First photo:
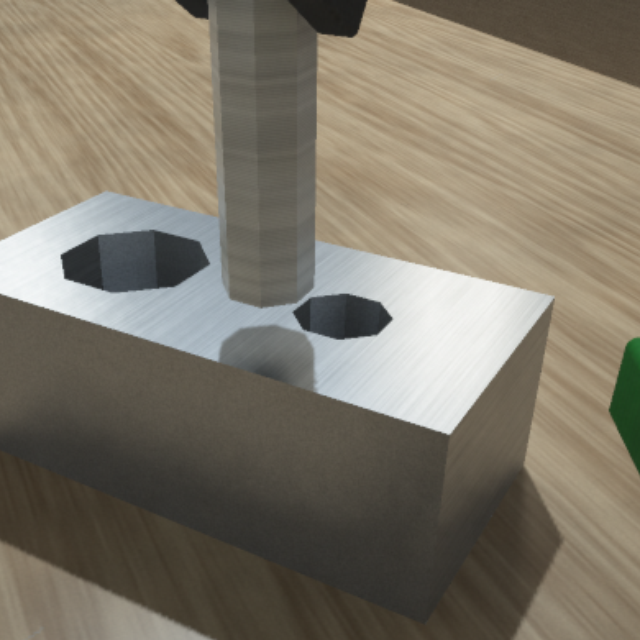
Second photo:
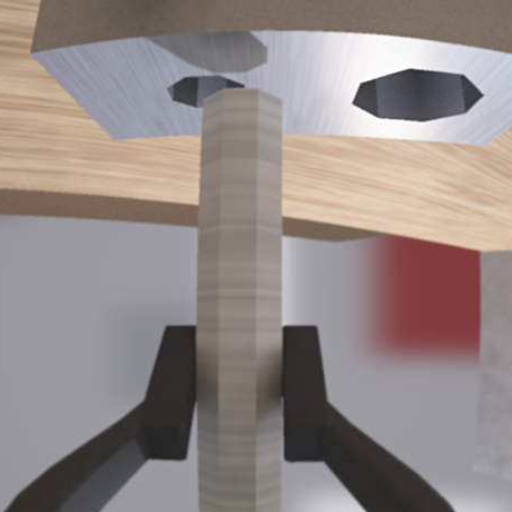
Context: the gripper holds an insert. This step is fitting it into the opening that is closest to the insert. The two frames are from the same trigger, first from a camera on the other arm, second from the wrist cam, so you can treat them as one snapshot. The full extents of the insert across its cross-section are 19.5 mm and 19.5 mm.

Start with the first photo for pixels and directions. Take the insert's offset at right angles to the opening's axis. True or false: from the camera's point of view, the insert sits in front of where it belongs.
True
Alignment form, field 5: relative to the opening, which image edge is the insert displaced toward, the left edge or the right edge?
Left edge
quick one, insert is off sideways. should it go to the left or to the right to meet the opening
to the right
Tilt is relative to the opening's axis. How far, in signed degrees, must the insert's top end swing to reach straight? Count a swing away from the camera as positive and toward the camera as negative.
+3°
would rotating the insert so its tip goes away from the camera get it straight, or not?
no
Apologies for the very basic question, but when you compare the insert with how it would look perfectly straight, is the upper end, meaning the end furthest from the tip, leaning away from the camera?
No
